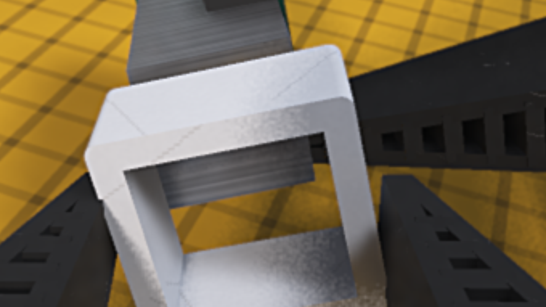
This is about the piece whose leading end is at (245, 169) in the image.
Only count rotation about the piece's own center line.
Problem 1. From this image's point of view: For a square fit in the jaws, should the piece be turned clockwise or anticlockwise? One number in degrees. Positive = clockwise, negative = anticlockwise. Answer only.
13
